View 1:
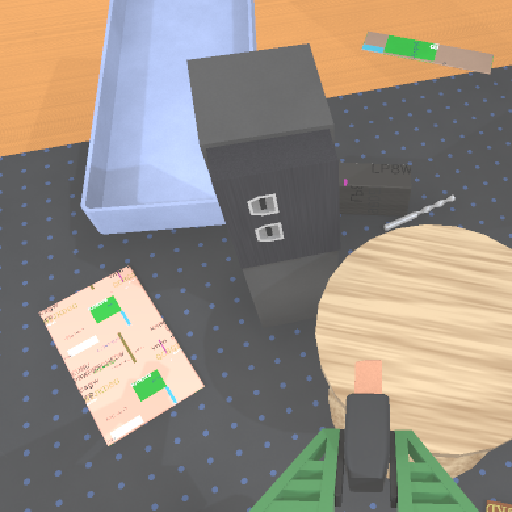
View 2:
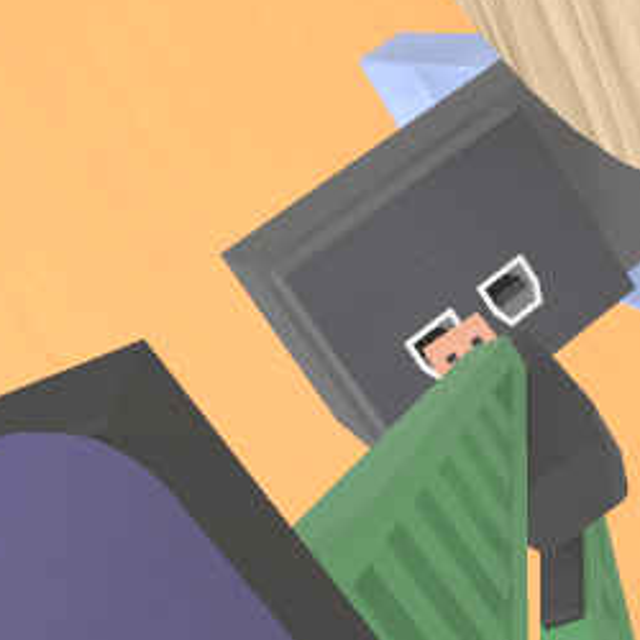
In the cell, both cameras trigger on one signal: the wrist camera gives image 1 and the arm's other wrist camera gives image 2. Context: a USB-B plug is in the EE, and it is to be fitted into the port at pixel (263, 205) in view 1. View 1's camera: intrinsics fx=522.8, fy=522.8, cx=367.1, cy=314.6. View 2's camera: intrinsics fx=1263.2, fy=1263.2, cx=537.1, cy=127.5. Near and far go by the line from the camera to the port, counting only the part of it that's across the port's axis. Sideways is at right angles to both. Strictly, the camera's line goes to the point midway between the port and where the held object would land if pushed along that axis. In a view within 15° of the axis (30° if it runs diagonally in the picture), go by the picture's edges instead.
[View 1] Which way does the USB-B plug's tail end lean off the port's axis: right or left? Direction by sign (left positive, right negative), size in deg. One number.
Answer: 15

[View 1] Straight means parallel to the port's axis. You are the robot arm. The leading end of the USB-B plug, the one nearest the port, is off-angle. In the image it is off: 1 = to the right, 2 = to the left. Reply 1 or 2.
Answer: 1

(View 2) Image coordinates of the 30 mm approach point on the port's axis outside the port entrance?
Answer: [500, 371]

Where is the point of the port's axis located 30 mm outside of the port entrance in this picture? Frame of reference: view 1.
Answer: [277, 276]

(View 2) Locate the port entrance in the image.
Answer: [442, 347]

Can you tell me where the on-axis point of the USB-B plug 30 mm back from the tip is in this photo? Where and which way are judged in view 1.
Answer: [366, 471]

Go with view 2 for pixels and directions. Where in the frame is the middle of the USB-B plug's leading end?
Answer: [462, 350]

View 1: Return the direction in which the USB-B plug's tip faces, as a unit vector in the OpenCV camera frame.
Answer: [0.02, -0.81, 0.58]

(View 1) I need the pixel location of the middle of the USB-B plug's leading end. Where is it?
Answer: [368, 366]

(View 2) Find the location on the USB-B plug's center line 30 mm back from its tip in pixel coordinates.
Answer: [557, 480]

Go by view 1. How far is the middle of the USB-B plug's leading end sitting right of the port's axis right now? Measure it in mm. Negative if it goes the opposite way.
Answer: 21

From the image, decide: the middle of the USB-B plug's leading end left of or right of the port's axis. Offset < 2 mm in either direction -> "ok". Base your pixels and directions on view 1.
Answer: Right

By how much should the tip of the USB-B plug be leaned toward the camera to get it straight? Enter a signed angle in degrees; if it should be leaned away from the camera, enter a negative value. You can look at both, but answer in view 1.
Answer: 11°

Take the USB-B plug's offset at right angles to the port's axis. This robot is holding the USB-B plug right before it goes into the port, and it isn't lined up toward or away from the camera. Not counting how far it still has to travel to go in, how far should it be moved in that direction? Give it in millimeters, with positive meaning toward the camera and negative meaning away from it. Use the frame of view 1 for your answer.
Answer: -10 mm

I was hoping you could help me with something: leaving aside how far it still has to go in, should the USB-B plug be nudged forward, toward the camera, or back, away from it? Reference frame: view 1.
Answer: back

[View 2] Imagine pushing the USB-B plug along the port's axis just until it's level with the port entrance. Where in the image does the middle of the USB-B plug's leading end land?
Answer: [330, 296]

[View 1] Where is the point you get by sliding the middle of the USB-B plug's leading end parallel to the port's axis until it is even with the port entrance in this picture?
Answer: [316, 174]

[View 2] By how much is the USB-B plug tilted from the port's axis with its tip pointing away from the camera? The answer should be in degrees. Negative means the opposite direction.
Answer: -8

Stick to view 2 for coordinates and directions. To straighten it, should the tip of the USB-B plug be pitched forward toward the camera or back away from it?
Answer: The tip should be pitched back away from the camera.

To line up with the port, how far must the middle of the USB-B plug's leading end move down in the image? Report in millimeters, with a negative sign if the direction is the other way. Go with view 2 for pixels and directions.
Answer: 1
